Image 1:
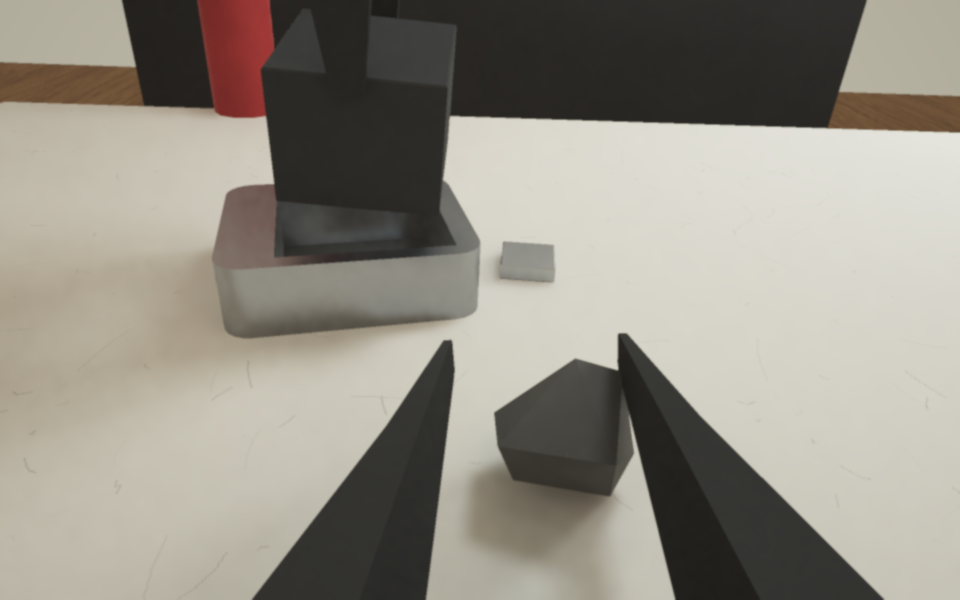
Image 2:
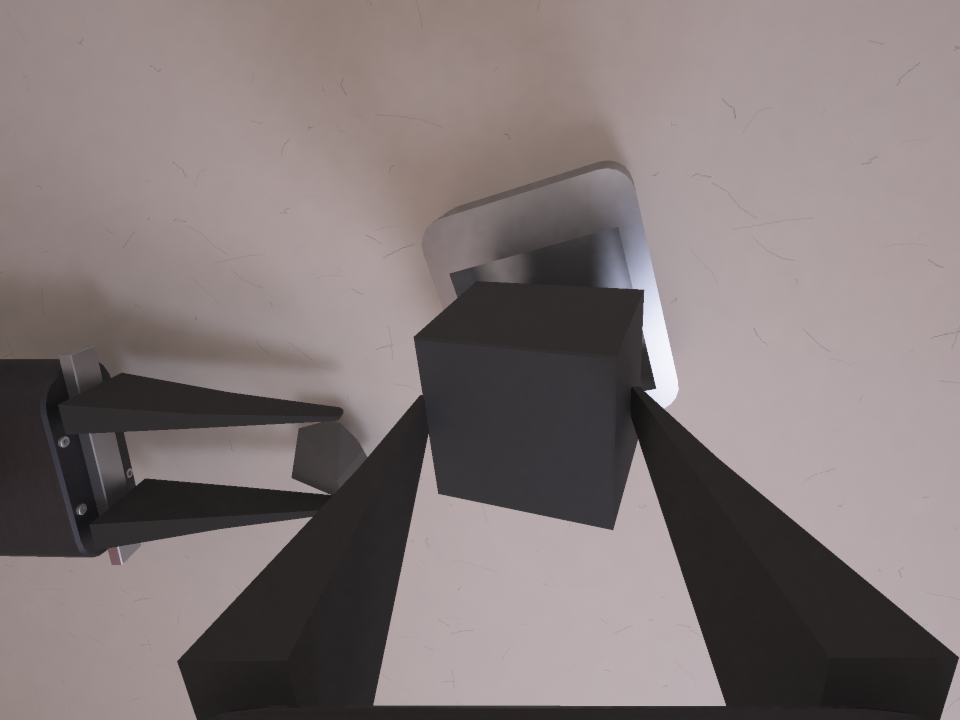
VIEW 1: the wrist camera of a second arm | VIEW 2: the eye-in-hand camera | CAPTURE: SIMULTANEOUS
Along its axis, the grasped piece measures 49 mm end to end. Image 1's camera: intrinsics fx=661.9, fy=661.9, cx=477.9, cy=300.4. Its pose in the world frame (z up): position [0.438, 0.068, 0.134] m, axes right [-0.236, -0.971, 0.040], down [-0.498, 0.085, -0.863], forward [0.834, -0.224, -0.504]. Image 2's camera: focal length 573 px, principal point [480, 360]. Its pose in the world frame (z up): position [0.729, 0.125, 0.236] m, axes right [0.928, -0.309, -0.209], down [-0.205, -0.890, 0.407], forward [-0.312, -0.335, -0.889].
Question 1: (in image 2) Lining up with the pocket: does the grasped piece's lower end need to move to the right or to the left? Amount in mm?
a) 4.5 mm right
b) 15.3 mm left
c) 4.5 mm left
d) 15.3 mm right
c

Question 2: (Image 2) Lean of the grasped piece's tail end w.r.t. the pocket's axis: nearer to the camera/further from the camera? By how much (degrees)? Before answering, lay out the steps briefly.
Leading end at [558, 360]
30 mm back along its center line: [533, 403]
If it were straight, that would be at [550, 399]
The difference has a component of 8.2 px further from the camera
At about 2.76 px/mm, that's 8.2 / 2.76 = 3.0 mm
Its tail end leans asin(3.0 / 30) = 6° that way, so its leading end points nearer to the camera
Answer: further, 6°

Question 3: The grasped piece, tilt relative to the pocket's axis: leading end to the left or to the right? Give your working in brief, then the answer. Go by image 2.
Leading end at [558, 360]
30 mm back along its center line: [533, 403]
If it were straight, that would be at [550, 399]
The difference has a component of 15.5 px to the left
At about 3.18 px/mm, that's 15.5 / 3.18 = 4.9 mm
Its tail end leans asin(4.9 / 30) = 9° that way, so its leading end points to the right
Answer: right

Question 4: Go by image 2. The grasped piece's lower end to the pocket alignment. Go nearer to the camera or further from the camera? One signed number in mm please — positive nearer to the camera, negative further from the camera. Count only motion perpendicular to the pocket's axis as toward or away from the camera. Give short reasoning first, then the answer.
Image 2: leading end at [558, 360], pocket at [553, 331]
Image 1: leading end at [369, 169], pocket at [360, 215]
Let g be the gap along the axis, d the offset away from image 2's camera, and s the offset to the right in image 2
s ≈ 4.5 mm
In image 2 it looks 9.7 mm out along the axis: 0.37 g + 0.93 d - 0.02 s = 9.7
In image 1 it looks 18.0 mm out along the axis: 0.92 g - 0.16 d + 0.36 s = 18.0
Solving: g = 18.4 mm, d = 3.2 mm
Answer: 3.2

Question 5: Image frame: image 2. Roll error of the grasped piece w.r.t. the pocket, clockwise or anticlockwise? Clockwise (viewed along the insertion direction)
clockwise

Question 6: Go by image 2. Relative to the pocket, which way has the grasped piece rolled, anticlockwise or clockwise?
clockwise
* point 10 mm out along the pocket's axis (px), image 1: [358, 192]
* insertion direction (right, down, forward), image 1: [-0.04, 0.86, 0.50]
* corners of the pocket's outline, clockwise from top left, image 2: [449, 273], [618, 226], [656, 388], [499, 417]
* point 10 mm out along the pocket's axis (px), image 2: [550, 341]
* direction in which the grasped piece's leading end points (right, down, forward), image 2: [0.38, -0.45, 0.81]
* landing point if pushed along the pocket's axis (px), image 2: [562, 341]
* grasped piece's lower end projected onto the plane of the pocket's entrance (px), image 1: [371, 212]

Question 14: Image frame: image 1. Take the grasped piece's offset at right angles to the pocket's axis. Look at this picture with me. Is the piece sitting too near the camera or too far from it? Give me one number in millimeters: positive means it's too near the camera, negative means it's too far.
-2.8 mm

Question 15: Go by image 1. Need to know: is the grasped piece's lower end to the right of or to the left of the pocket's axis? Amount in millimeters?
right, 4.7 mm

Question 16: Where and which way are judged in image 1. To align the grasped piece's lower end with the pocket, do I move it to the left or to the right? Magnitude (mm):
left, 4.7 mm
